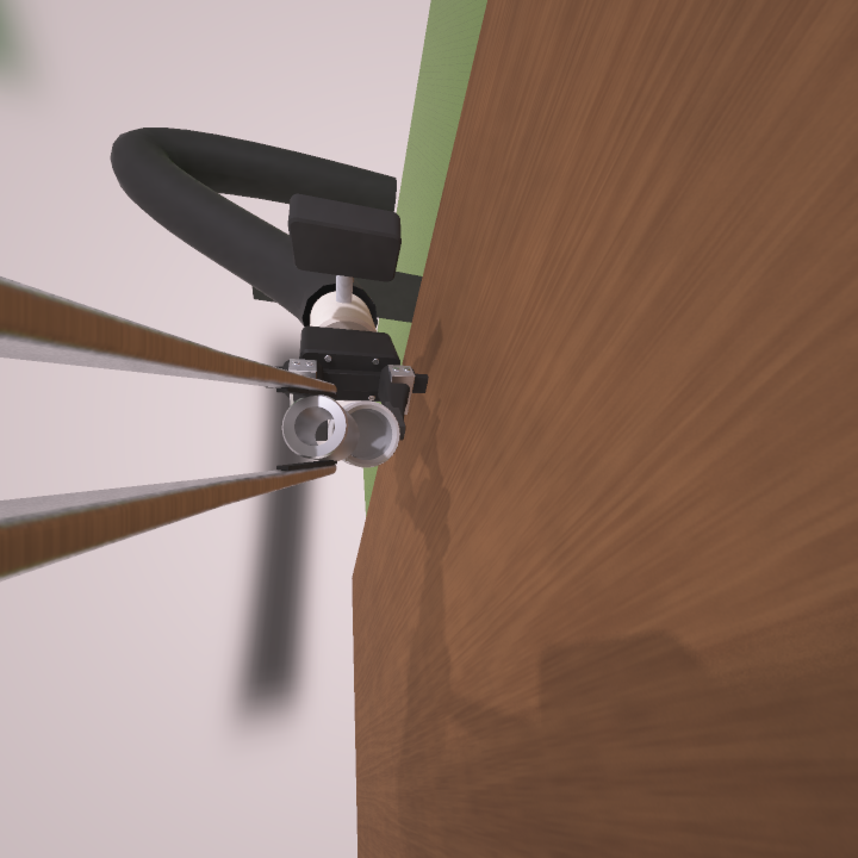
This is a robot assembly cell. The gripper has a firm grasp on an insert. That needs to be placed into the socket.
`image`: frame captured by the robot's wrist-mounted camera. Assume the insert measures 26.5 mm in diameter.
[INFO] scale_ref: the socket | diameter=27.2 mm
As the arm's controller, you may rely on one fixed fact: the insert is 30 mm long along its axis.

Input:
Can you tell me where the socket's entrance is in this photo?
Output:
(367, 434)
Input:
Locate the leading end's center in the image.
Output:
(331, 435)
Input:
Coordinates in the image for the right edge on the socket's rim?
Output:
(393, 434)
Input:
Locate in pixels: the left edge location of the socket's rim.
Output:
(340, 434)
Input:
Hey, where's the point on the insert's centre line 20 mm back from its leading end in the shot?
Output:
(321, 429)
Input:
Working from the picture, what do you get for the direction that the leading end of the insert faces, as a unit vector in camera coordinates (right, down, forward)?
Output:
[-0.05, 0.14, 0.99]
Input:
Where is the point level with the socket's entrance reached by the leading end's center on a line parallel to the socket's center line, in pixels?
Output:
(331, 435)
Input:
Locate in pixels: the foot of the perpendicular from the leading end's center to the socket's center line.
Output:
(368, 434)
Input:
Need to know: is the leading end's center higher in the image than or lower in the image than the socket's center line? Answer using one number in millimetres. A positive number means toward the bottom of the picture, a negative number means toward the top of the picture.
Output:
0.3
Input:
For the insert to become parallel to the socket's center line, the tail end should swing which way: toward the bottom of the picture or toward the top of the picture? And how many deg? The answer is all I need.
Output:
8° down
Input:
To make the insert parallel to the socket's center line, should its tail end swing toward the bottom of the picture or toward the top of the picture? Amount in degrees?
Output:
8° down
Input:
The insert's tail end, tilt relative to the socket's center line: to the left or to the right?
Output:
left
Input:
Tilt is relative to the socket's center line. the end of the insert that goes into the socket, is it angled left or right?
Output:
right
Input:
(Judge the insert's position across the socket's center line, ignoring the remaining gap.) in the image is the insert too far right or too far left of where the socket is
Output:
too far left
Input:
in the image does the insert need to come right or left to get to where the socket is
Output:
right
